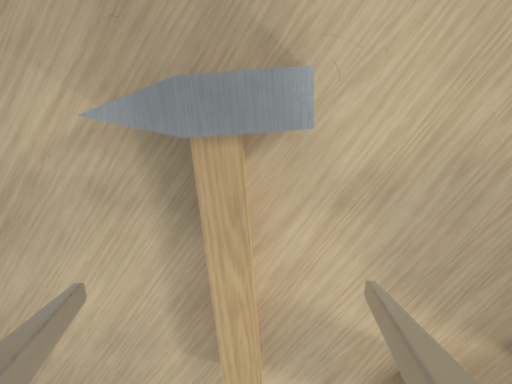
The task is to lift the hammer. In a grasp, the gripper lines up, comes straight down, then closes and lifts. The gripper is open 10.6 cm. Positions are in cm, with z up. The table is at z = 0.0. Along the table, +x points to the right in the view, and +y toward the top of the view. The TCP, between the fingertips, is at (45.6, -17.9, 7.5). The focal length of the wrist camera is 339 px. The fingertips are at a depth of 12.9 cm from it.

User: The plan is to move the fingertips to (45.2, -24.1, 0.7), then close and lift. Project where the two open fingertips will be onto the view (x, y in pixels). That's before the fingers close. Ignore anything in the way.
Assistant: (145, 306) and (313, 304)

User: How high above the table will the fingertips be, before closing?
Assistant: 0.7 cm

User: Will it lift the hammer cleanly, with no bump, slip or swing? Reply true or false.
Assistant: false
